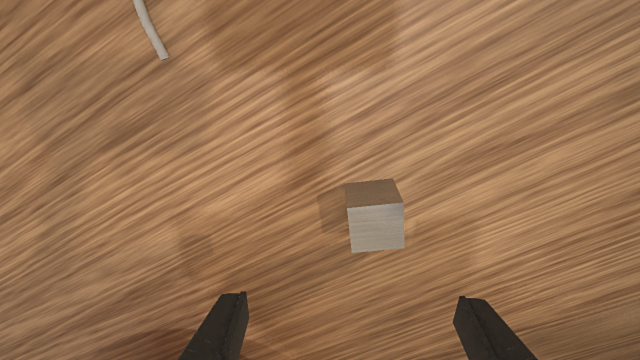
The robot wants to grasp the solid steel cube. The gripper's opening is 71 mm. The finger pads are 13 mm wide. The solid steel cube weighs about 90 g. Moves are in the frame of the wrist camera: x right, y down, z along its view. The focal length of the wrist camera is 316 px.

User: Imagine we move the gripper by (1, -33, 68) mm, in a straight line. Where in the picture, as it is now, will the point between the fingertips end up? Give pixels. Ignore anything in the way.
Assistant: (341, 199)

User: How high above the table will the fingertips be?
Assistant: -23 mm

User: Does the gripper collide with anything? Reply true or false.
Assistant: true

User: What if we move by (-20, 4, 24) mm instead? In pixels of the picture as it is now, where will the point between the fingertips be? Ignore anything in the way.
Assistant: (297, 292)

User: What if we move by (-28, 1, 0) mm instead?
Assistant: (269, 308)
